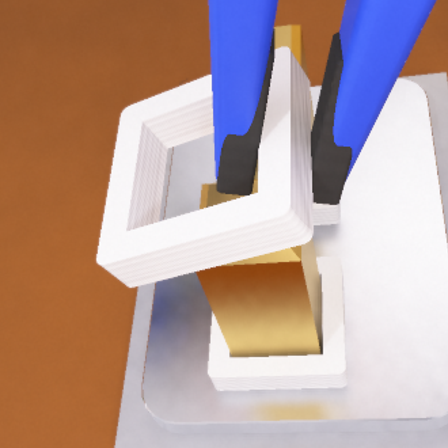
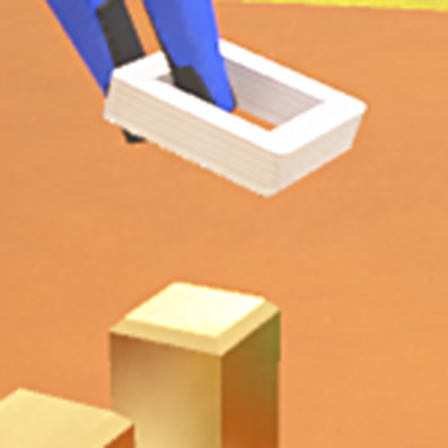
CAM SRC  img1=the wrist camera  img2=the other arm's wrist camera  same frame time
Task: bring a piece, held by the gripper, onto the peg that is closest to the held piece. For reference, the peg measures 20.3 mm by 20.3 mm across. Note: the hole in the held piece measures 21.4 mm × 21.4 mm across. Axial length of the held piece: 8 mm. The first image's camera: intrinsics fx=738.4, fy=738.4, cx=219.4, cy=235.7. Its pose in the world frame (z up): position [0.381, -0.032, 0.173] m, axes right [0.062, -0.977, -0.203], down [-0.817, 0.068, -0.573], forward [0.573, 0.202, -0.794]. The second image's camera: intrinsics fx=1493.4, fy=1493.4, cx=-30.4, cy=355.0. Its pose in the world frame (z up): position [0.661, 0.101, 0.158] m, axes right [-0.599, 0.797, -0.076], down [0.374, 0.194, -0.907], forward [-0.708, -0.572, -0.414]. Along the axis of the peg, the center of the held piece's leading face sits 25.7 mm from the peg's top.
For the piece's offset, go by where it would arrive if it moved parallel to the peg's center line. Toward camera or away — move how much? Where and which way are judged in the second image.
11.8 mm toward the camera.
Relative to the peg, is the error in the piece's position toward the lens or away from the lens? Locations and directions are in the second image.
Away from the lens
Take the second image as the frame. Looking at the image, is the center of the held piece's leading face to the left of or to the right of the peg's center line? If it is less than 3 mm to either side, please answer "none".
Right
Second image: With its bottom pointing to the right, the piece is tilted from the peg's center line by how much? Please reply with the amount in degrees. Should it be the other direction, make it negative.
-16
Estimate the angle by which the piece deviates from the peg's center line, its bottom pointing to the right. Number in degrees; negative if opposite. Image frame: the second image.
-16
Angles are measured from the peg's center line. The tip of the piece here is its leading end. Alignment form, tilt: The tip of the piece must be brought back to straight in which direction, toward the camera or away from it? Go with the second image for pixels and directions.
The tip must be brought back 7° toward the camera.
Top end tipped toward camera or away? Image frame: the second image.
toward
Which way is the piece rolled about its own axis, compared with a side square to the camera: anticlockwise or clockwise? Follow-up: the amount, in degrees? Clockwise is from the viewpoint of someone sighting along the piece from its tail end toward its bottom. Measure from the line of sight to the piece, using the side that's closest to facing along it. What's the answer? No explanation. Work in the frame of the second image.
Clockwise, 22°
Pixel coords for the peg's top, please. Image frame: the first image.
(247, 214)
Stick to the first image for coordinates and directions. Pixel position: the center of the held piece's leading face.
(219, 181)
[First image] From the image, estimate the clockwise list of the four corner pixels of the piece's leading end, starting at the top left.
(147, 135), (310, 76), (314, 242), (125, 290)
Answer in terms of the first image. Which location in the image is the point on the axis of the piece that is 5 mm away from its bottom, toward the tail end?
(203, 163)
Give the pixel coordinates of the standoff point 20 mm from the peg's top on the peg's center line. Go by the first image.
(226, 143)
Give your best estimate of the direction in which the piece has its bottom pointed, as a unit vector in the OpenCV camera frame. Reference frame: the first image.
[0.50, 0.50, 0.71]
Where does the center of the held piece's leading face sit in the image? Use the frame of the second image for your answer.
(228, 132)
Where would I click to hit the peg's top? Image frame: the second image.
(194, 308)
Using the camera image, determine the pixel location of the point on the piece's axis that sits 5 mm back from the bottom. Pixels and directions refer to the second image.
(236, 104)
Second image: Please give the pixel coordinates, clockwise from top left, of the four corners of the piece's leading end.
(98, 116), (194, 75), (352, 147), (267, 199)
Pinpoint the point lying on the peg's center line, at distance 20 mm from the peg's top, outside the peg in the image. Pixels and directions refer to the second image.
(193, 190)
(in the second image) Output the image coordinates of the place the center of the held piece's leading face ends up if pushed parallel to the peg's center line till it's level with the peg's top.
(228, 280)
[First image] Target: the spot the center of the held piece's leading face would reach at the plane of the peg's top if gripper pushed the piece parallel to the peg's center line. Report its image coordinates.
(248, 271)
